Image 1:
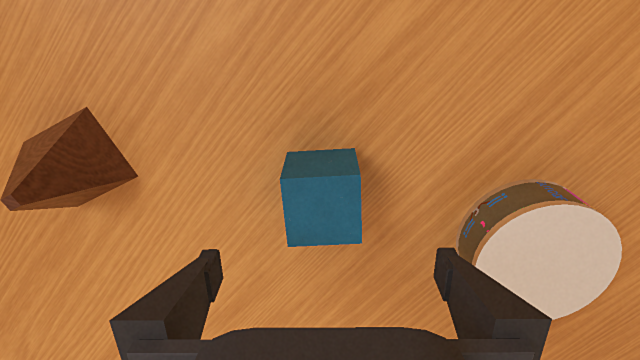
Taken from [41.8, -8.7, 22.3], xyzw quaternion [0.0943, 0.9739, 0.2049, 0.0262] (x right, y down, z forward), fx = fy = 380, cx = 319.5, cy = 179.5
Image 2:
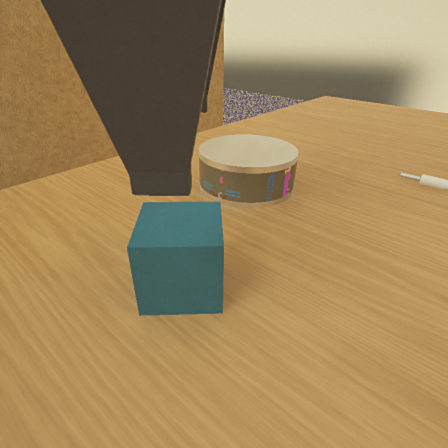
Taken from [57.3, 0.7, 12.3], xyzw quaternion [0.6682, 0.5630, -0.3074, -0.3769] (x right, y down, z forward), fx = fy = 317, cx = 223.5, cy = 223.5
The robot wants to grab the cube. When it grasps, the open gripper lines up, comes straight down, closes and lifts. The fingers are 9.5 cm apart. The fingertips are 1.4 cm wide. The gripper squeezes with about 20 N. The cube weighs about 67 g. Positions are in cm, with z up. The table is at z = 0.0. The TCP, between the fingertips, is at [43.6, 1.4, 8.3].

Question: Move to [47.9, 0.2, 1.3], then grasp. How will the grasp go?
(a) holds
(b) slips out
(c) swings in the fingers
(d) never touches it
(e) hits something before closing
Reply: e

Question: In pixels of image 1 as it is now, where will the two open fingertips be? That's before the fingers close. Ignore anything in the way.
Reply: [178, 190] and [333, 188]

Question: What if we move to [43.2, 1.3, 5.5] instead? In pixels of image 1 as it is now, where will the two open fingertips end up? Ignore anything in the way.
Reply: [243, 228] and [429, 226]

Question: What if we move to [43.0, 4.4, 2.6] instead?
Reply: [268, 246] and [423, 244]

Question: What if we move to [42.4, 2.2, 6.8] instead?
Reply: [257, 255] and [452, 253]

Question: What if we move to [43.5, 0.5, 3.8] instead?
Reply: [239, 201] and [414, 199]

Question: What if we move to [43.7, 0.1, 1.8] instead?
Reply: [240, 180] and [402, 178]

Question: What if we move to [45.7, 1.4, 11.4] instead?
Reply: [148, 322] and [399, 321]

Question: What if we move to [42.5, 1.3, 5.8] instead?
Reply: [254, 229] and [444, 228]

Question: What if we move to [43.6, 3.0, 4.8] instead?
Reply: [246, 249] and [420, 248]
